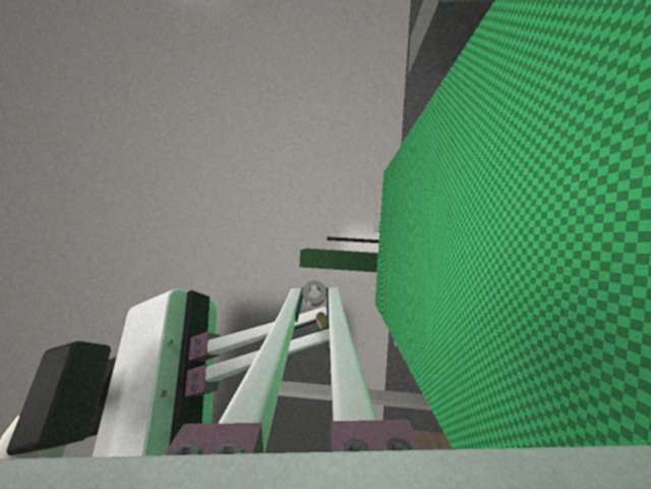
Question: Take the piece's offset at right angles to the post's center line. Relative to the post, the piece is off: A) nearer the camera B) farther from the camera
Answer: B
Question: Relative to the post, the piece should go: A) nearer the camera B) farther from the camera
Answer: A
